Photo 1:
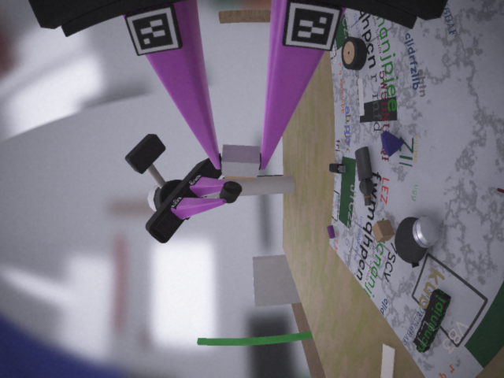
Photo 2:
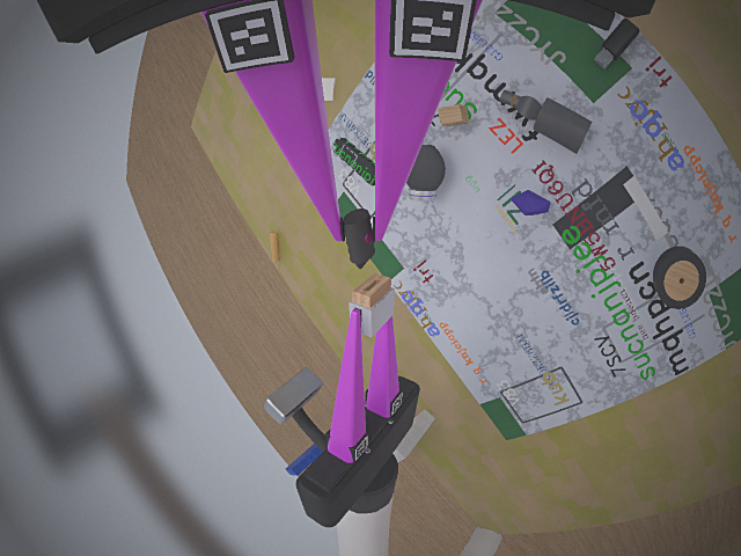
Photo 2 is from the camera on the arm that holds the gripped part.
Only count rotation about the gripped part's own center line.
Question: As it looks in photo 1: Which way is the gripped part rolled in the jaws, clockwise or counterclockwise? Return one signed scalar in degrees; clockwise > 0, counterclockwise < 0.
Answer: -28

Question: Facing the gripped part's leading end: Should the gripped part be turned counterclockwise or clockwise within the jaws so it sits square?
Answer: Clockwise

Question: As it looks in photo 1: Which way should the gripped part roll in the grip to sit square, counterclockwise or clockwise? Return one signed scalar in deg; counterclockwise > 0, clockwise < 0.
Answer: -28
